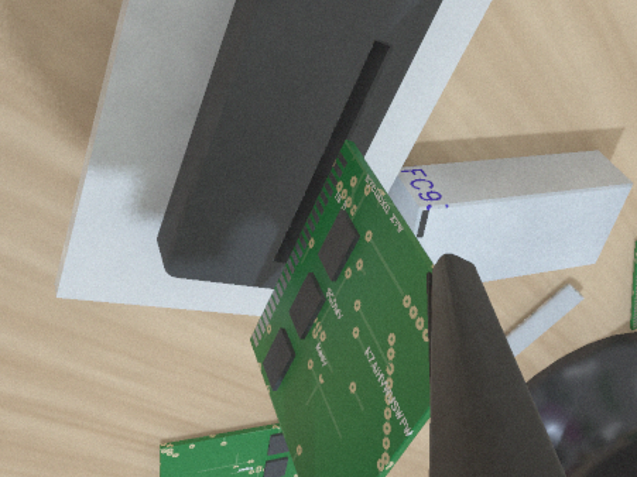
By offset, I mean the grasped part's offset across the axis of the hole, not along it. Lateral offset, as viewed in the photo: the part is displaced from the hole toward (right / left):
Left
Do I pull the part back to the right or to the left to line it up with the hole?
right
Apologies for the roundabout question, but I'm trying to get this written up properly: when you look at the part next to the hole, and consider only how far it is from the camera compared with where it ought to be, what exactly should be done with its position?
Move it closer to the camera
